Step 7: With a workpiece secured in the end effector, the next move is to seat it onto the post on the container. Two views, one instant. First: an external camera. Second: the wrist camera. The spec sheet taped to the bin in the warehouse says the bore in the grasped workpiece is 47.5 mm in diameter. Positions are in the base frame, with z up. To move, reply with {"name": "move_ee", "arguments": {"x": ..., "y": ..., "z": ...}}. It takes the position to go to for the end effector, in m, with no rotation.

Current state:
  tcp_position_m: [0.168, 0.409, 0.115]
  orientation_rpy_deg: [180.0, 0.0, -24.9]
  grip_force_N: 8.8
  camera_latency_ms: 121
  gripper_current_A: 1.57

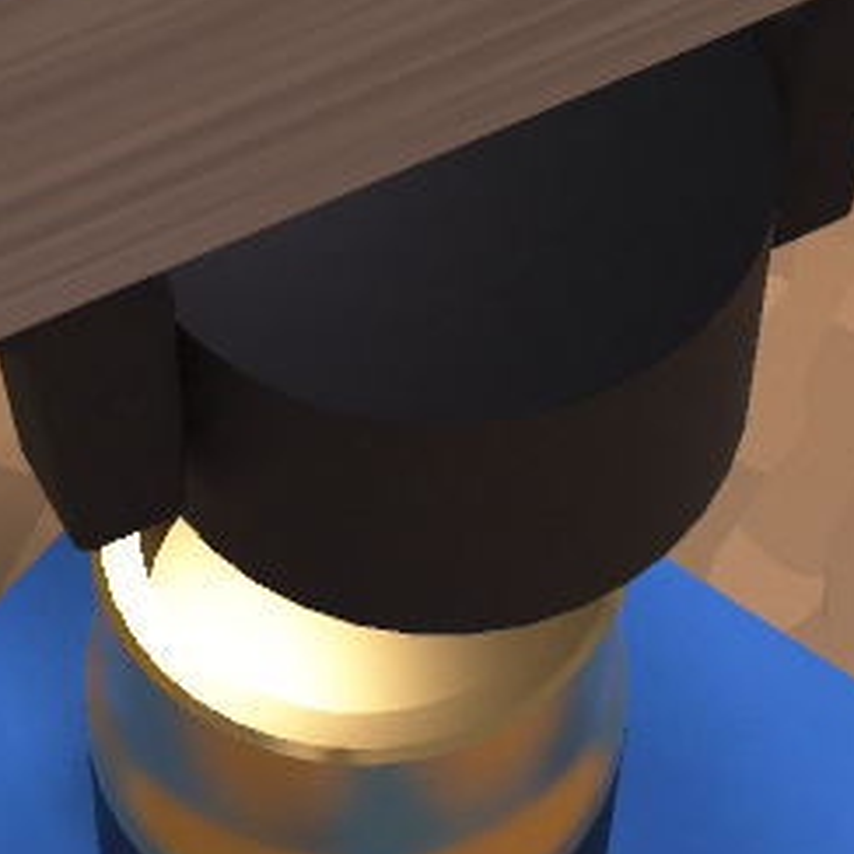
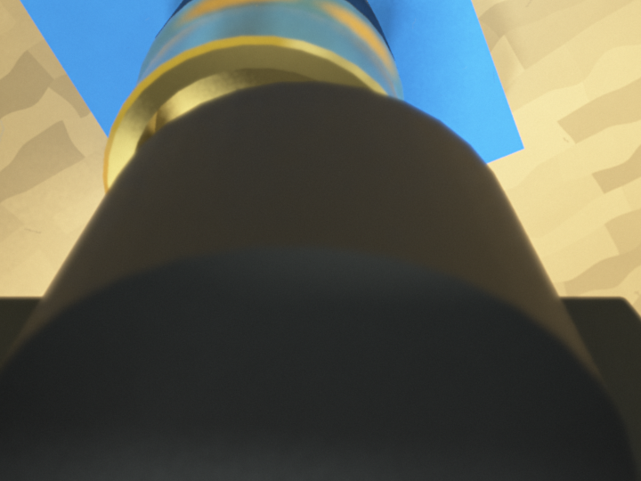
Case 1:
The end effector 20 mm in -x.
{"name": "move_ee", "arguments": {"x": 0.148, "y": 0.409, "z": 0.115}}

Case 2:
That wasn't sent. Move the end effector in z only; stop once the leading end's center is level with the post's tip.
{"name": "move_ee", "arguments": {"x": 0.168, "y": 0.409, "z": 0.095}}
